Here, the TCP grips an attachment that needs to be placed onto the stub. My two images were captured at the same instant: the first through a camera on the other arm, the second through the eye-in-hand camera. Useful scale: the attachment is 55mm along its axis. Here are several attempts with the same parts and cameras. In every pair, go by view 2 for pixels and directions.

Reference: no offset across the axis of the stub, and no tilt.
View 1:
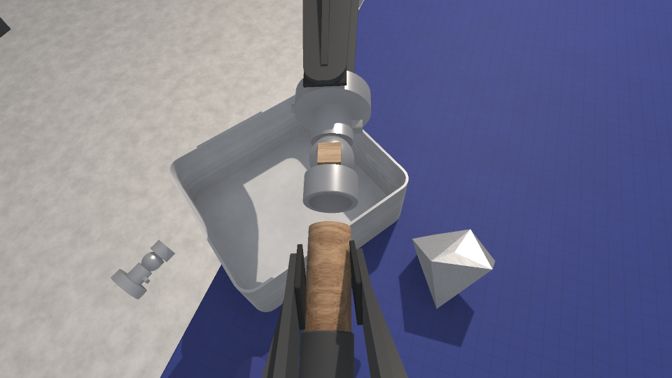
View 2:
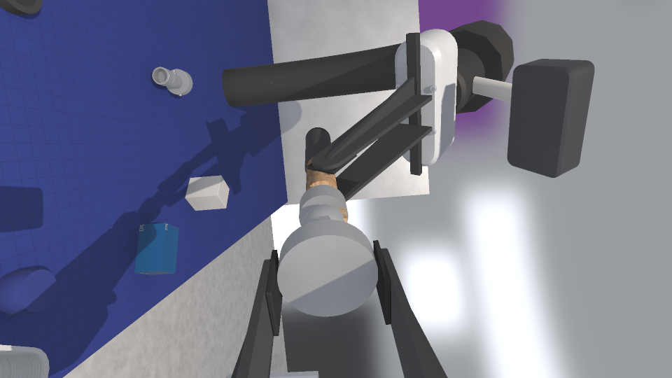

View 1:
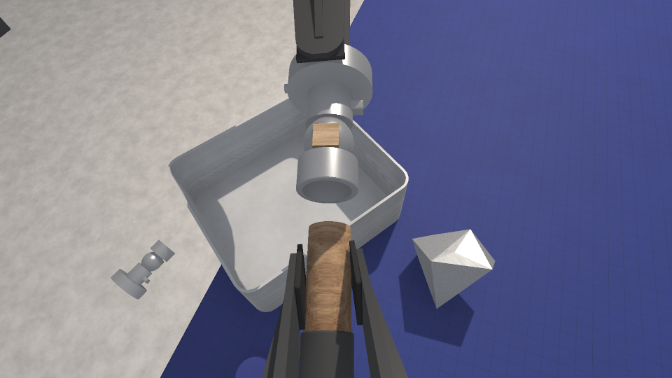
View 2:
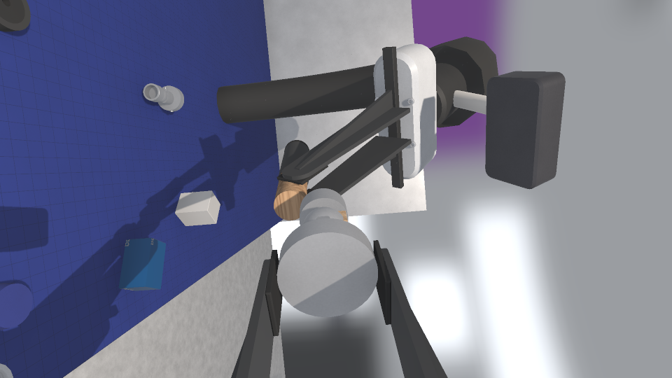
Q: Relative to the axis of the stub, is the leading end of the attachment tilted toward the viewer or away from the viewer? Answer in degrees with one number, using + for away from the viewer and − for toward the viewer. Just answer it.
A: 0

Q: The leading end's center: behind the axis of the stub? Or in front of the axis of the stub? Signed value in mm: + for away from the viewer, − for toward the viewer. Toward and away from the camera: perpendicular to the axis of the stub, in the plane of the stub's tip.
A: -2.5

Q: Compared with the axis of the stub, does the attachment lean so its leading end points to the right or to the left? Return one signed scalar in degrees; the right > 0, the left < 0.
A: 0

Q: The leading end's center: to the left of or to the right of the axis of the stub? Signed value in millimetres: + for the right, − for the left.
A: 16.5

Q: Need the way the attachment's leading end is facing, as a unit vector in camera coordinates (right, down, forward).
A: [-0.06, -0.38, 0.92]

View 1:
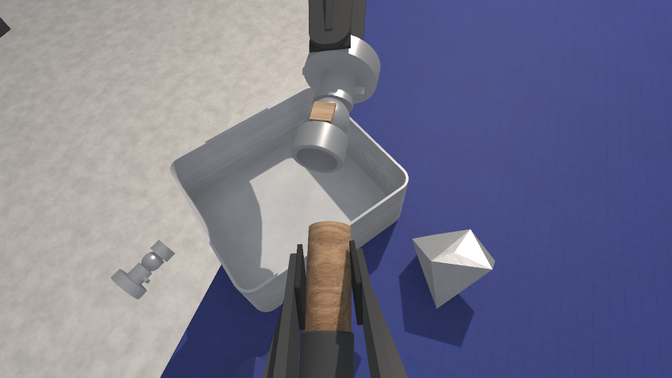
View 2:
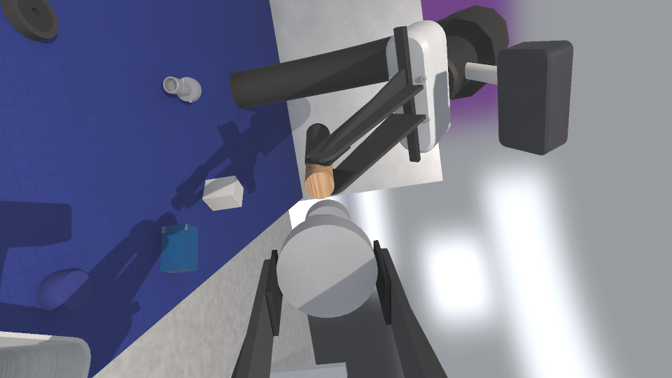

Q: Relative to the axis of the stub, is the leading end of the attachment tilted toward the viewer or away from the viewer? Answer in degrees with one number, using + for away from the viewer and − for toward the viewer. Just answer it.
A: 12

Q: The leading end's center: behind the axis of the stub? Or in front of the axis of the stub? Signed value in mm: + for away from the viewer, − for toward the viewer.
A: 5.5

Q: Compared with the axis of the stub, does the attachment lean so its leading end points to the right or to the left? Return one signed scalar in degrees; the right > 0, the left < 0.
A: 2

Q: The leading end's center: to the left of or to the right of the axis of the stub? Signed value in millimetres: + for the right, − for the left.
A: 3.6

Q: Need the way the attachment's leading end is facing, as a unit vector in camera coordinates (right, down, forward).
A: [-0.02, -0.24, 0.97]

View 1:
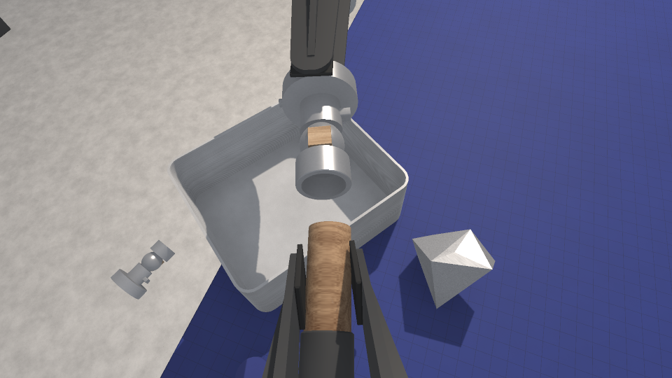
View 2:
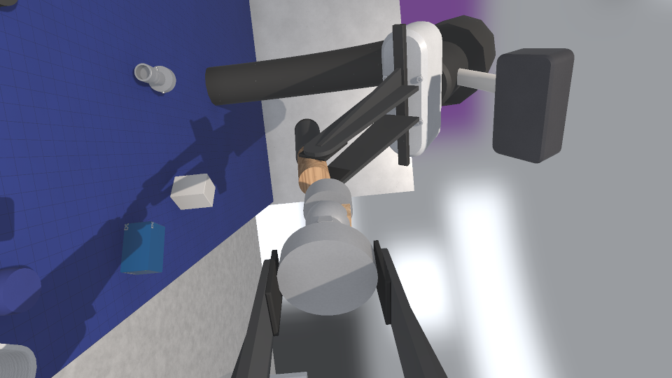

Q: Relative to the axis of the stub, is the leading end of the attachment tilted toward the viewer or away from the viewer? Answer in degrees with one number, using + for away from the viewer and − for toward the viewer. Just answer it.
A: -4

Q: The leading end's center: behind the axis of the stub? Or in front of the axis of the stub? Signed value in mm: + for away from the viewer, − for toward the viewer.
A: 2.7

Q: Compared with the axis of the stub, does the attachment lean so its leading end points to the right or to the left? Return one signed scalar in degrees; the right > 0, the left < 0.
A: 6

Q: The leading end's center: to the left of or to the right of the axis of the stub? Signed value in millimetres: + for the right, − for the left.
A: 5.1

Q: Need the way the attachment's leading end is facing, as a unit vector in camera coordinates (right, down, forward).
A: [-0.01, -0.50, 0.87]

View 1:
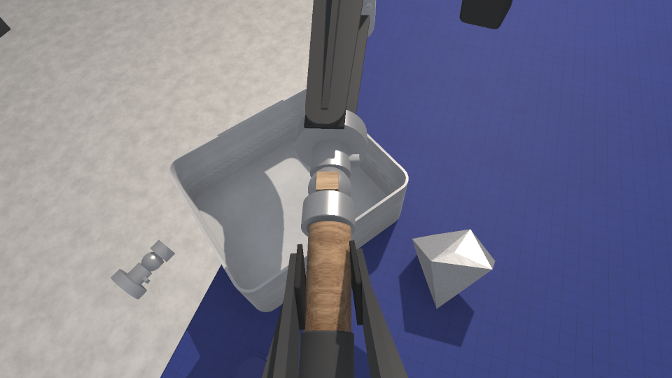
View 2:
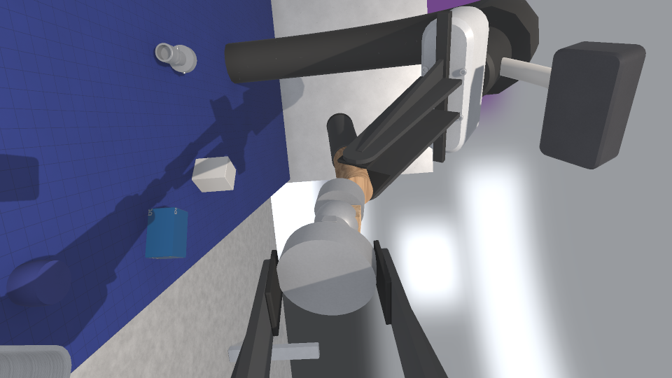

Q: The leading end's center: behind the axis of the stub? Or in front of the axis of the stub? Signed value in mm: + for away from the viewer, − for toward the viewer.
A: 0.6

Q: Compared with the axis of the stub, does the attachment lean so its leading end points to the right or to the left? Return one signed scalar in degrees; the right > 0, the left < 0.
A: 11

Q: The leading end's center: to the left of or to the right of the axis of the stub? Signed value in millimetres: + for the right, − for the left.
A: -7.4

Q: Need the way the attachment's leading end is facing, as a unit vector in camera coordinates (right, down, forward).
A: [0.11, -0.50, 0.86]
